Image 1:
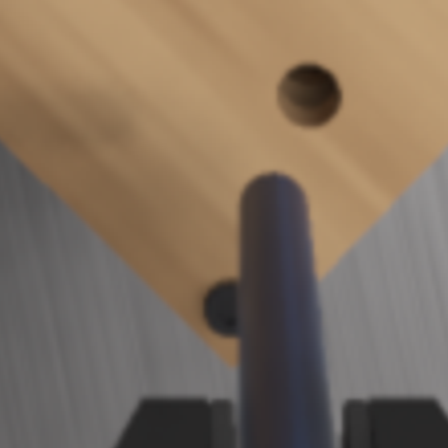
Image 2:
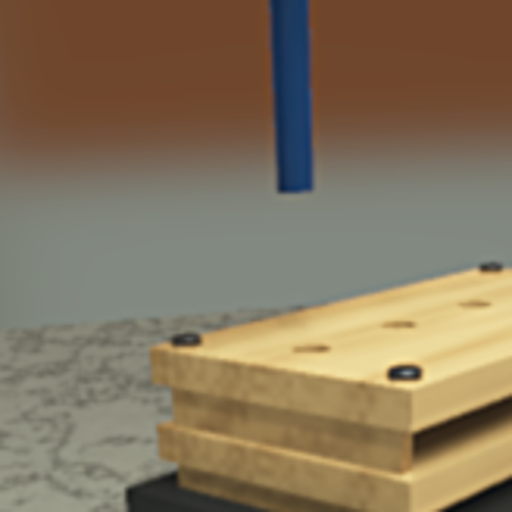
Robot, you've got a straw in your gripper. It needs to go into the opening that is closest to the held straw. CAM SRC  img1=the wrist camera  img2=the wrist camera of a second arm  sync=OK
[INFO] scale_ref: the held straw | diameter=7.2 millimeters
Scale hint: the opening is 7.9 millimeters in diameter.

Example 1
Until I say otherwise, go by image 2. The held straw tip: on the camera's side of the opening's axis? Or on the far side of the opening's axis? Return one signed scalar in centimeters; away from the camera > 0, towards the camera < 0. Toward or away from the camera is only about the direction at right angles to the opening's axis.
+0.40

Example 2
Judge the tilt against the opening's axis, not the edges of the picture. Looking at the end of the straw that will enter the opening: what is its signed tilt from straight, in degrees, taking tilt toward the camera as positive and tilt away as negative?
-1.8°

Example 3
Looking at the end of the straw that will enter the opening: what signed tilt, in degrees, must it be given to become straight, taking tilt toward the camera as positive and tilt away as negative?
1.8°
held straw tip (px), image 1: [273, 207]
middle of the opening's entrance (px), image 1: [309, 95]
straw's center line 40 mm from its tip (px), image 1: [285, 414]
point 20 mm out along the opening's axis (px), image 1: [311, 155]
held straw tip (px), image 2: [295, 191]
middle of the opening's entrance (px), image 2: [311, 349]
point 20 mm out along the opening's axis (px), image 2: [307, 244]
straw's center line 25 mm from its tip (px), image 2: [290, 44]
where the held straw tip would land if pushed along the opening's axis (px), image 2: [300, 345]
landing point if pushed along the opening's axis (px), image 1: [275, 111]

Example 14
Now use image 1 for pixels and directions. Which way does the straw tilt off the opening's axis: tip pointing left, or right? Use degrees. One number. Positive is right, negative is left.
-1.8

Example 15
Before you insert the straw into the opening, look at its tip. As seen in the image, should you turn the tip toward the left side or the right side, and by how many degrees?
The right side, 1.8 degrees
